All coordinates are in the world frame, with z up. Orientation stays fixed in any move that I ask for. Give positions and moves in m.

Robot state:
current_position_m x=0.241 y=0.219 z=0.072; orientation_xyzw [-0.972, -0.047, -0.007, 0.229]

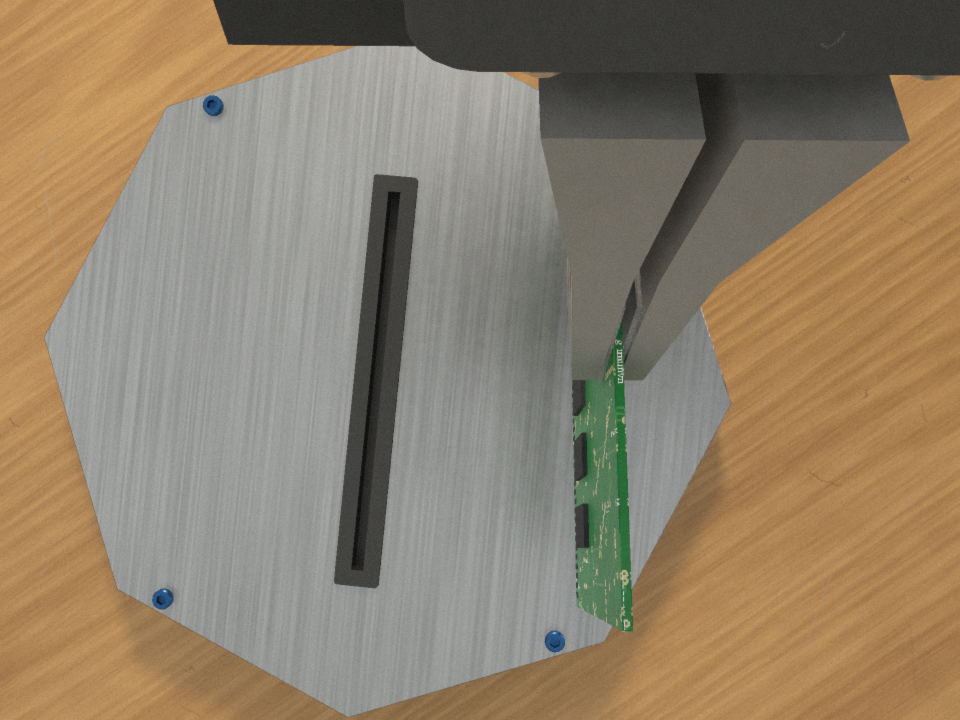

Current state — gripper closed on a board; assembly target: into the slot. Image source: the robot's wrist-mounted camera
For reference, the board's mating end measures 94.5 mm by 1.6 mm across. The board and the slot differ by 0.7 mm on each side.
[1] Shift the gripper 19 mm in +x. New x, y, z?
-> x=0.260 y=0.219 z=0.072
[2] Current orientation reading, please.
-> [-0.972, -0.047, -0.007, 0.229]
